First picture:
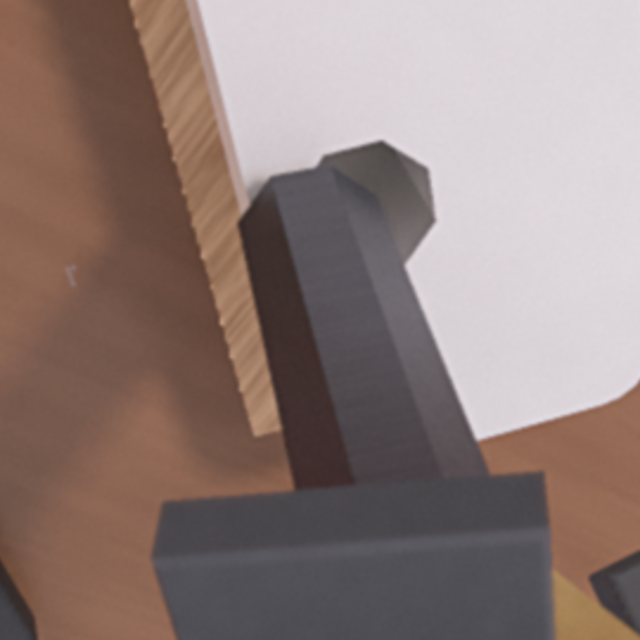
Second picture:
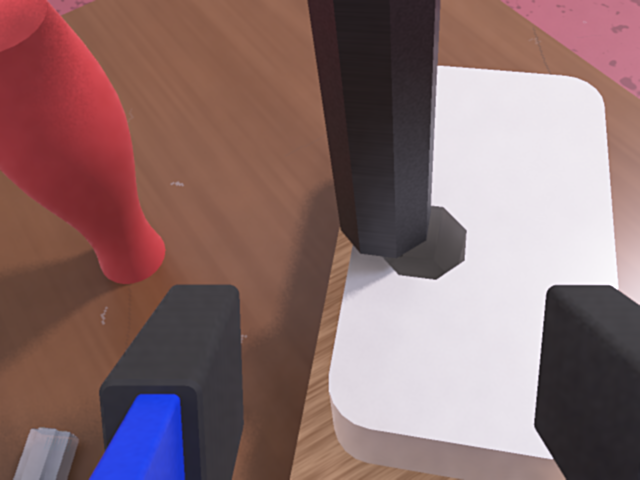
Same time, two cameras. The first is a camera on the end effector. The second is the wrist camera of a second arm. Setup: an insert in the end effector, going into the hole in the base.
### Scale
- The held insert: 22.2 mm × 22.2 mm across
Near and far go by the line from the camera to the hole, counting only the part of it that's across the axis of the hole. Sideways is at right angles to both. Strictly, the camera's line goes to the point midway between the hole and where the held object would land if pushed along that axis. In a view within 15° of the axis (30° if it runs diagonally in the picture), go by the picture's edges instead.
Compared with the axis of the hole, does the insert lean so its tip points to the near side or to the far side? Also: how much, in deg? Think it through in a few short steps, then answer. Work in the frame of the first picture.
Tip at x=311, y=236
50 mm back along its center line: x=363, y=404
If it were straight, that would be at x=390, y=412
The difference has a component of 18.9 px to the near side
At about 6.18 px/mm, that's 18.9 / 6.18 = 3.1 mm
Its rear end leans asin(3.1 / 50) = 4° that way, so its tip points to the far side
Answer: 4° to the far side

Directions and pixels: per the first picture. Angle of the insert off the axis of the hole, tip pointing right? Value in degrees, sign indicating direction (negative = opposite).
3

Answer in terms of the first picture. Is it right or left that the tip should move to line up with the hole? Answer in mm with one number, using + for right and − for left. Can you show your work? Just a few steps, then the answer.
Tip at x=311, y=236, hole at x=365, y=213
Gap along the axis ≈ 5.0 mm
Pushed straight in, it lands at x=305, y=221
Its miss has a component of 57.7 px left
Scale that way ≈ 6.23 px/mm
Offset = 57.7 / 6.23 = 9.3 mm
Answer: 9.3
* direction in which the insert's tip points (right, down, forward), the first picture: [-0.20, -0.62, 0.76]
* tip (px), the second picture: x=385, y=221
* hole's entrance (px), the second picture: x=421, y=239
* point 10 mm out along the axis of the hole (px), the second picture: x=424, y=218
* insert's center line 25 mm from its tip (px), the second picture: x=382, y=154
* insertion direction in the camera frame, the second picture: [0.06, 0.54, 0.84]
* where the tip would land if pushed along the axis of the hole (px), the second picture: x=385, y=231

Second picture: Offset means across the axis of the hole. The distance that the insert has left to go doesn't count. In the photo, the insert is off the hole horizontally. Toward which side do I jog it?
The right side

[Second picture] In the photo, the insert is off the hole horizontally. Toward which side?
The left side

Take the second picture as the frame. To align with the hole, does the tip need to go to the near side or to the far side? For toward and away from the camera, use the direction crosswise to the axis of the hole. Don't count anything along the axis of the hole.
near side

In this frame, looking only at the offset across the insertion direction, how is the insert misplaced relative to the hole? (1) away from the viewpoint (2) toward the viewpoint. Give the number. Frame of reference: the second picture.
1

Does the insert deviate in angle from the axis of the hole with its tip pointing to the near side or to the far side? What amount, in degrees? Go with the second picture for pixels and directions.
3° to the near side
